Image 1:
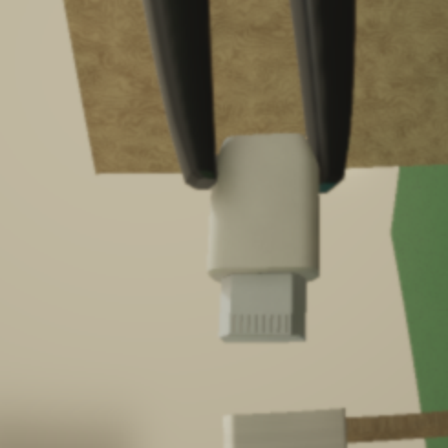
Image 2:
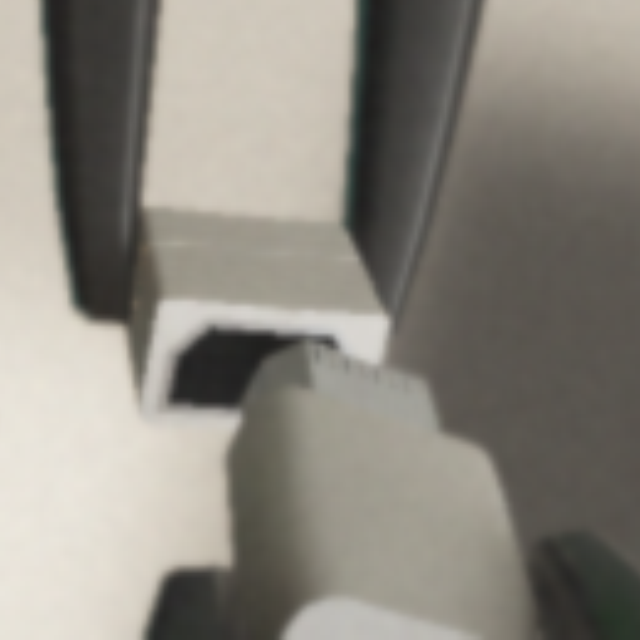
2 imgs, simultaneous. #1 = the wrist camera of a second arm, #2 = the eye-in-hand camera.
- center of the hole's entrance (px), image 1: [282, 413]
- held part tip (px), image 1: [262, 339]
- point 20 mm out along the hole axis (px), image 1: [278, 311]
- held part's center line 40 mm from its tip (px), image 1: [265, 144]
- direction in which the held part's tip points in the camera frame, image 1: [-0.08, 0.86, -0.50]
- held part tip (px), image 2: [345, 397]
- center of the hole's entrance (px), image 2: [263, 371]
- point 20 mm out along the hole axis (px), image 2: [296, 476]
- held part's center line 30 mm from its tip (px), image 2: [382, 587]
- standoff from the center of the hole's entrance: 14.0 mm
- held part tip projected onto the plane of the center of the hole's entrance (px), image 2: [318, 328]
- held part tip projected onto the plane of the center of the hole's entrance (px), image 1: [264, 413]
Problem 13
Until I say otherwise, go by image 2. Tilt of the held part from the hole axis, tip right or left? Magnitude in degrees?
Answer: right, 5 degrees
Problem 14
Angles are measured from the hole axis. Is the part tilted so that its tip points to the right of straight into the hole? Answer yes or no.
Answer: yes
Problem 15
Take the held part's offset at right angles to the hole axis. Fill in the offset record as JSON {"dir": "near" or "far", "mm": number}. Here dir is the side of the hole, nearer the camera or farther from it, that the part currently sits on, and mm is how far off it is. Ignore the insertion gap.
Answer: {"dir": "near", "mm": 2.4}
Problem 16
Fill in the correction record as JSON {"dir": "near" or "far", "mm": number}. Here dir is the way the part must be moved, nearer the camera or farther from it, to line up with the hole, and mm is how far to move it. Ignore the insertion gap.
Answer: {"dir": "far", "mm": 2.4}
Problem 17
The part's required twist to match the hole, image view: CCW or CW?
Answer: CCW
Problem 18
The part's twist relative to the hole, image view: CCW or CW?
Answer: CW
